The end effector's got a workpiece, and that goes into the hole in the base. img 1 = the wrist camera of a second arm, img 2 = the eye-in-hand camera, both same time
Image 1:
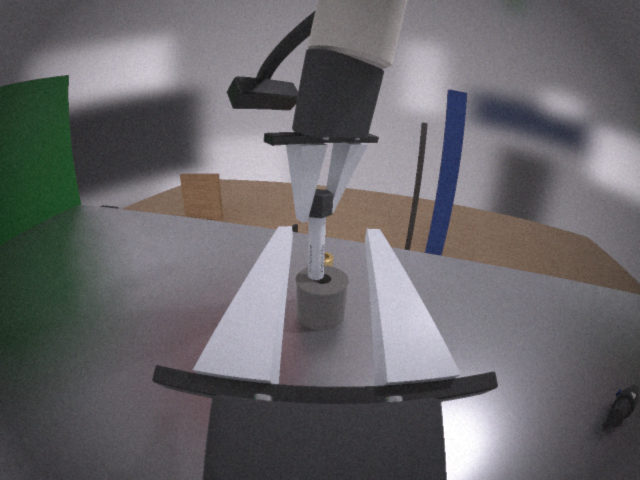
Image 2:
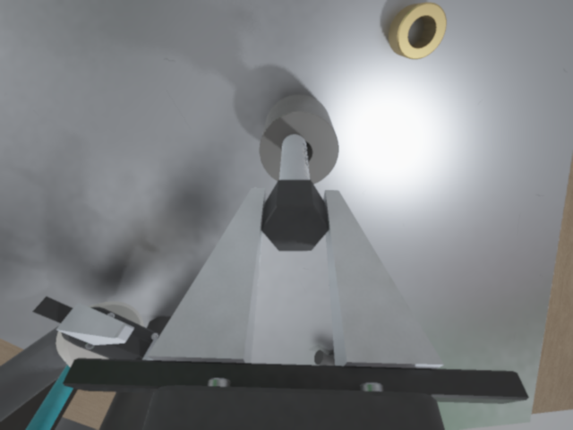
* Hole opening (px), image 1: [322, 278]
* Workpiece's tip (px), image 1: [315, 275]
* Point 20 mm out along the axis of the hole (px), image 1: [322, 259]
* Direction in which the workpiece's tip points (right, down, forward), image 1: [-0.03, 0.89, 0.46]
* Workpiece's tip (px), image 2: [294, 146]
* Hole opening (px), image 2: [298, 153]
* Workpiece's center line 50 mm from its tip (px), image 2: [294, 189]
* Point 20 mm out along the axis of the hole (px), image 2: [299, 167]
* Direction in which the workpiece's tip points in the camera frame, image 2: [0.02, -0.60, 0.80]
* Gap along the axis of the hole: 2.2 mm
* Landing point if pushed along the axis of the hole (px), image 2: [294, 144]
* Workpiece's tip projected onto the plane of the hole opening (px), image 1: [315, 277]
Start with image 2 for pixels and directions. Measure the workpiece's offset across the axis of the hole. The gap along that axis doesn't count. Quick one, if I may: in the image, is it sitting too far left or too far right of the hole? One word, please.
left
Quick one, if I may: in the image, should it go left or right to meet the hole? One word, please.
right
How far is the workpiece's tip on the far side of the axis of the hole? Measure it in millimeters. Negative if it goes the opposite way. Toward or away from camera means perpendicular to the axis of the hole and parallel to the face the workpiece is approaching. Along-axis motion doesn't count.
-5.4
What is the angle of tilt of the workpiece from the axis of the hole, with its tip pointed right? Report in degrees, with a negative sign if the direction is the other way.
0.0
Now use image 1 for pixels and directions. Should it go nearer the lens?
Yes
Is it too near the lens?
No
